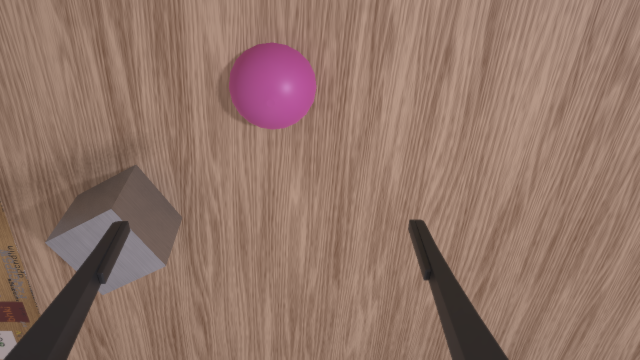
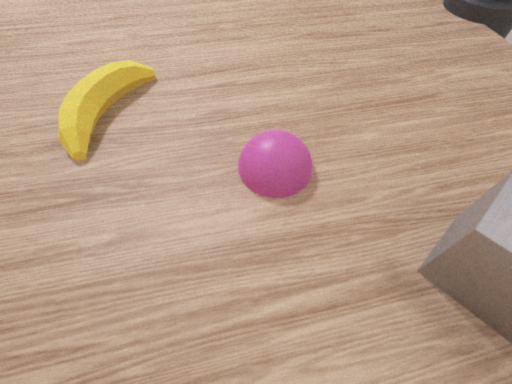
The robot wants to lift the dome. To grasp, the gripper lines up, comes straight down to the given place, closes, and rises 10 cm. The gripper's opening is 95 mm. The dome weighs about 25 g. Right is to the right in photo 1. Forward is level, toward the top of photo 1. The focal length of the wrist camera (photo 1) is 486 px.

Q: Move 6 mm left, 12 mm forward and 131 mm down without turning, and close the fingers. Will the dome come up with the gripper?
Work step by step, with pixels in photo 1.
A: Open fingertips: (184, 62) and (355, 64)
Their height above the table: 26 mm
Way in: clear.
Between the pads: nothing. They close 10 mm short of it.
Answer: No
